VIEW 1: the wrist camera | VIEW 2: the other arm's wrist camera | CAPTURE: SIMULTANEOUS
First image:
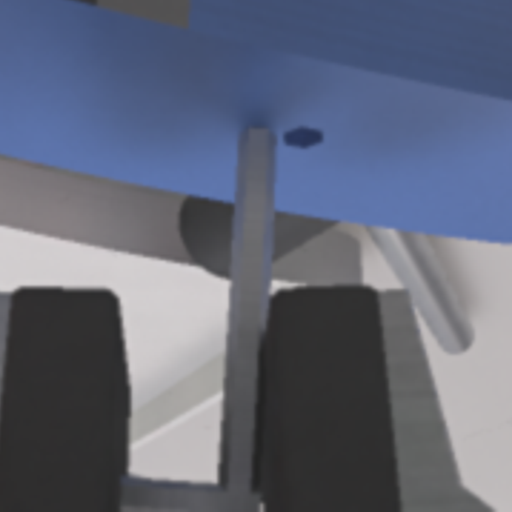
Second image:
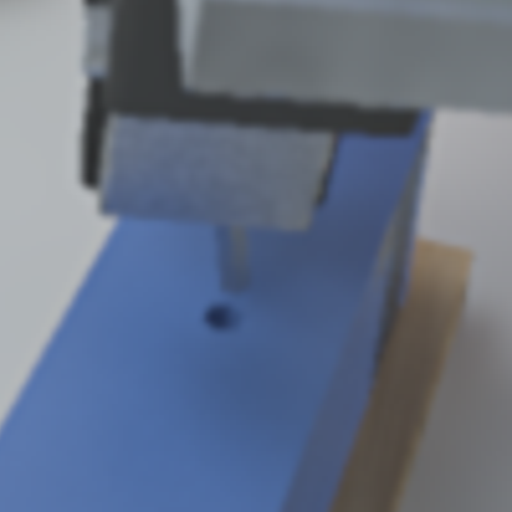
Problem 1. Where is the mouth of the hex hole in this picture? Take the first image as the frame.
(303, 137)

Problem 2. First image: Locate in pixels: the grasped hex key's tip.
(257, 132)

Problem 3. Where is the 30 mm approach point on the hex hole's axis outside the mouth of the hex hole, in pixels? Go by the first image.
(312, 490)

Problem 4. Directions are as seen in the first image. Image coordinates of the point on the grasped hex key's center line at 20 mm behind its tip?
(245, 369)

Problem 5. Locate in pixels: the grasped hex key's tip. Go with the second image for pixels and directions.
(235, 285)

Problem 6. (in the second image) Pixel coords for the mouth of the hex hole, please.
(223, 317)

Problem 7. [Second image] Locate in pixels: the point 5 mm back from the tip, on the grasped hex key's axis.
(232, 242)

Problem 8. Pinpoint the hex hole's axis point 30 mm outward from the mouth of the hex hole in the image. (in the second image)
(244, 43)

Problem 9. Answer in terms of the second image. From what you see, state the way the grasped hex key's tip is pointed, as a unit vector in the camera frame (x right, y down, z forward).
[0.06, 0.80, 0.60]

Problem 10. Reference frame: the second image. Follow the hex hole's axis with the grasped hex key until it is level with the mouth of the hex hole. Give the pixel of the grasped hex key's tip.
(235, 287)

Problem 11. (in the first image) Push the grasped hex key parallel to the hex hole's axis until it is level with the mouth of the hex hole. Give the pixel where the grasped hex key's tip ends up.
(257, 129)

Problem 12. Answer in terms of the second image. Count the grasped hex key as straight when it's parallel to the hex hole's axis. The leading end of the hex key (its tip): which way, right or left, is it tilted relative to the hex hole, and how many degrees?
Right, 7°

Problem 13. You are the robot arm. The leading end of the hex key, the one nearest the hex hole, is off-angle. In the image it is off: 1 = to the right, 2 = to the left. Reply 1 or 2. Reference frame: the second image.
1

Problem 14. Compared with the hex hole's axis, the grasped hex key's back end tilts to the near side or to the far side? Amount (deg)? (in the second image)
far side, 2 deg

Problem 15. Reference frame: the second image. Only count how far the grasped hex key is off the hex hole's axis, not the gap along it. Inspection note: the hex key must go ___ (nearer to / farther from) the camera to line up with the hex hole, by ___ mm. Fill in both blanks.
Nearer to, 4 mm

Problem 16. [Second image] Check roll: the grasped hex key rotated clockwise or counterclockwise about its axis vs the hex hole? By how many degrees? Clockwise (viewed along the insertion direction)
Hard to tell from this view: somewhere between 5 deg counterclockwise and 39 deg counterclockwise. I'd look again from closer, or from another side.
